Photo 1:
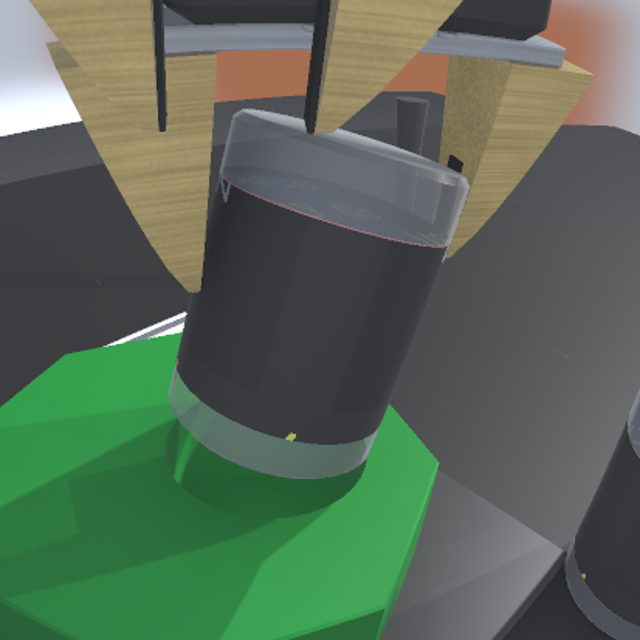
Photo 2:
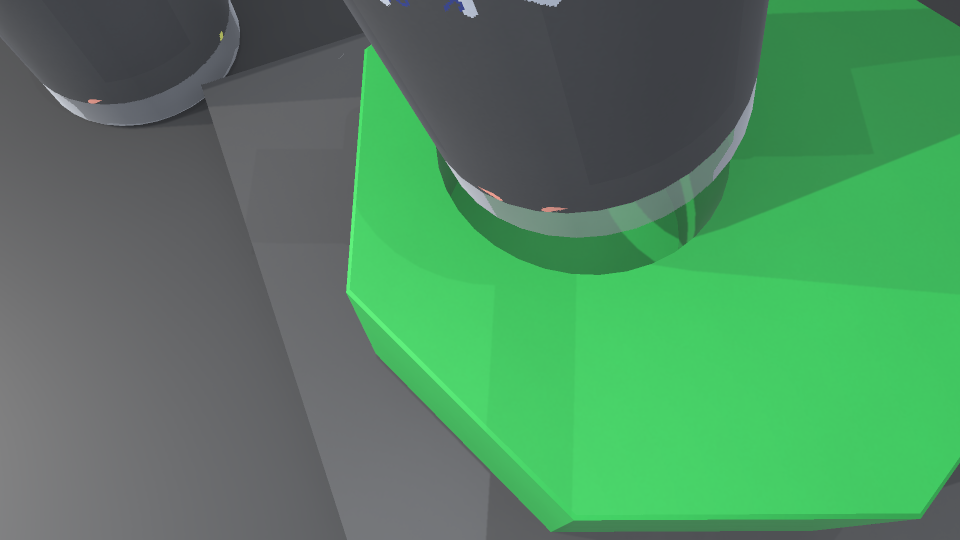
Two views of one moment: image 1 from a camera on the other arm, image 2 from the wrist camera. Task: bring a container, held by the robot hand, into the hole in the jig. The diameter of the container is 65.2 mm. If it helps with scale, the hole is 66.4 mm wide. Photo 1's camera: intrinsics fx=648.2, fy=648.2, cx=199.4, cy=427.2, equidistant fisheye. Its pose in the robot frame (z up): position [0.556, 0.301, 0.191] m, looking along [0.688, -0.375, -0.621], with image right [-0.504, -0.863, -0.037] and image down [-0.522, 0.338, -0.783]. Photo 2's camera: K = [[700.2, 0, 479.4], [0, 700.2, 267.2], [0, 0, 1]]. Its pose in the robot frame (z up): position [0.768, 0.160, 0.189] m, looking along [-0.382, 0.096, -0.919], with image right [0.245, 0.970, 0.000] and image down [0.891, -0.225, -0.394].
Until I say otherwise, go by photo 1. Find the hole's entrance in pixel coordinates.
(266, 444)
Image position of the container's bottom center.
(270, 418)
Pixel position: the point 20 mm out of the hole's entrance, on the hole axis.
(268, 395)
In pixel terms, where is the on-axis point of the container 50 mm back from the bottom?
(316, 269)
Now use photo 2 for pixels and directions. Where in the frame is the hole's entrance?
(582, 139)
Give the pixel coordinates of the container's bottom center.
(588, 99)
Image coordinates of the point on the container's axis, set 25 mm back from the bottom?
(571, 20)
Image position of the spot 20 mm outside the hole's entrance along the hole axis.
(595, 83)
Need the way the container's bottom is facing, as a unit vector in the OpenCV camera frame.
[0.27, 0.35, 0.90]
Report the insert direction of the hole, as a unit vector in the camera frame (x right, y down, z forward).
[0.00, 0.39, 0.92]
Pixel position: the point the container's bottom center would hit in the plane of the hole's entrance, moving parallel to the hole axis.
(581, 132)
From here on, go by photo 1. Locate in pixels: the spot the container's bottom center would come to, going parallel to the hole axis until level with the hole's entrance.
(268, 448)
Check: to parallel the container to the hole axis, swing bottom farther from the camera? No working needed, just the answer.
Yes
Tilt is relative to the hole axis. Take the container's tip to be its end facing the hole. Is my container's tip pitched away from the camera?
No.
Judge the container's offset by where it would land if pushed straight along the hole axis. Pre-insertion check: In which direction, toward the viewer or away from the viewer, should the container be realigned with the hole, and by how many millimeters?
Away from the viewer, 2 mm
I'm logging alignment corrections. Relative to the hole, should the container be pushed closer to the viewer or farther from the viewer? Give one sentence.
It should be pushed farther from the viewer.
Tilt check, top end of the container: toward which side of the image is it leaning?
Right
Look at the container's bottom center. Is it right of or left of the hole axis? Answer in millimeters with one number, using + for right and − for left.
1
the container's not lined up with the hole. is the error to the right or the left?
to the right
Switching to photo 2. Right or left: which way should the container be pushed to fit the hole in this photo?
It should be pushed to the right.
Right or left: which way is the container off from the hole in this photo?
It's off to the left.
